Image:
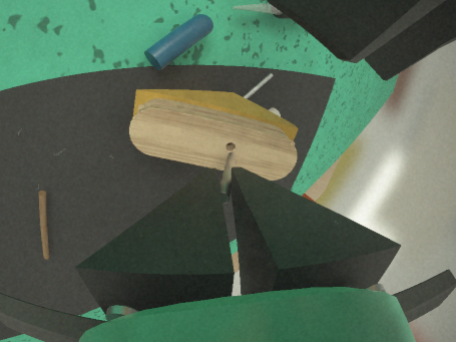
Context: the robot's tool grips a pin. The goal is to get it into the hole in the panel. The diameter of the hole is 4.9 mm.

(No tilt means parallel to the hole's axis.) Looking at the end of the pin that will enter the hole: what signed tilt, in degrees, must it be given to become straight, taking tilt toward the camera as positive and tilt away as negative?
13.7°
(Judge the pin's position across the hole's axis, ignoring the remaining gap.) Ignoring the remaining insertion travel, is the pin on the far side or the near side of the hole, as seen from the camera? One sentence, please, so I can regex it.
It is on the far side.
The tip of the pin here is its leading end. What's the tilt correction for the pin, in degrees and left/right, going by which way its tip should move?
7.2° left
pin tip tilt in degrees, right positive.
7.2
